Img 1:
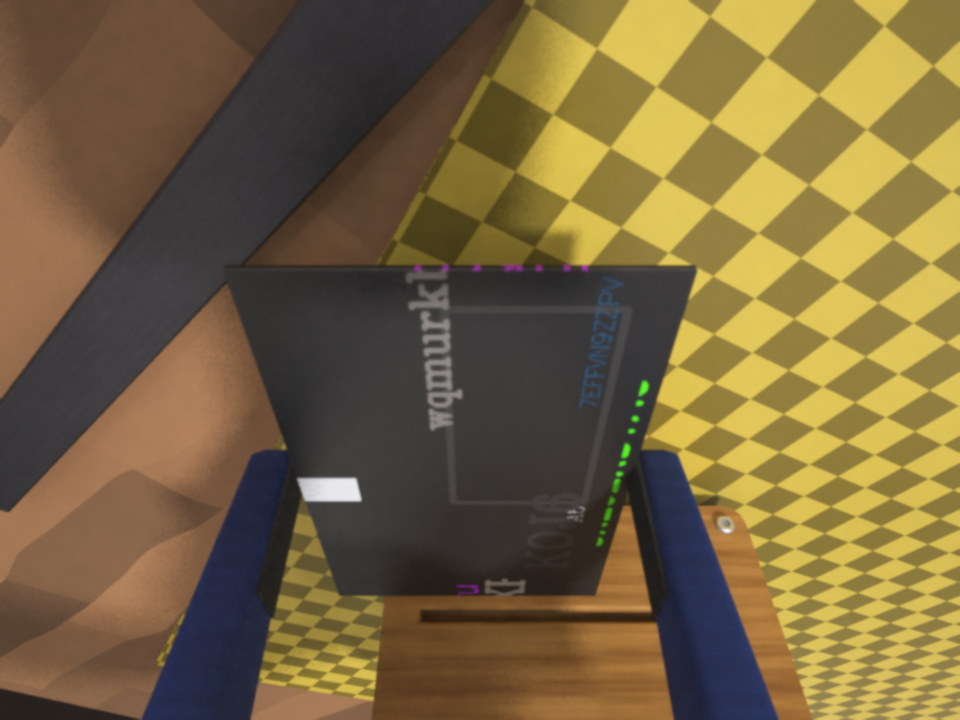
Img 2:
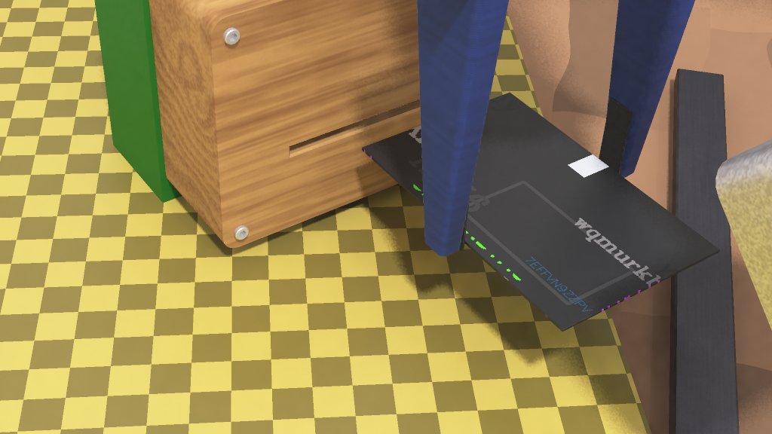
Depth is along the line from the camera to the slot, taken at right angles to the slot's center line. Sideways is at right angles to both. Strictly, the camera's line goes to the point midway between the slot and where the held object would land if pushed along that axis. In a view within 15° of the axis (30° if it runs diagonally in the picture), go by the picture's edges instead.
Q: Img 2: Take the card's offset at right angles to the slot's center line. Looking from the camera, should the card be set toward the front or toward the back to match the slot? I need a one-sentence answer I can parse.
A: It should be set toward the front.
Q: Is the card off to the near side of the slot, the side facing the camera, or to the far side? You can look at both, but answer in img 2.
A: far
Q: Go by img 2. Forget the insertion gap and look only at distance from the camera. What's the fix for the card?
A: Move it toward the camera.
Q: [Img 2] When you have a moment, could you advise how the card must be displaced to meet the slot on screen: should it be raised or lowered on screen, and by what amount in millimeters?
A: Lowered, 12.4 mm
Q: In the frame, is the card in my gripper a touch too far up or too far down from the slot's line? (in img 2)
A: up
